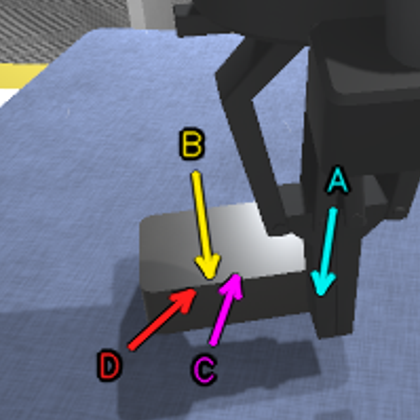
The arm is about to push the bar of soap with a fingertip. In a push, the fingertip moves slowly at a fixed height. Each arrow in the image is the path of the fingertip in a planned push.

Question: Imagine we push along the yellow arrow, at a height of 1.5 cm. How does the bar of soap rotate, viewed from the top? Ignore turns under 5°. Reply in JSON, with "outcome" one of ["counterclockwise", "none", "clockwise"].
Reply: {"outcome": "counterclockwise"}

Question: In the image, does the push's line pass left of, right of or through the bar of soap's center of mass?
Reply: Left of it

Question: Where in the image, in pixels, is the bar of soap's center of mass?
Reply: [236, 260]

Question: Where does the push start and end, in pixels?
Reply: From [195, 174] to [209, 274]
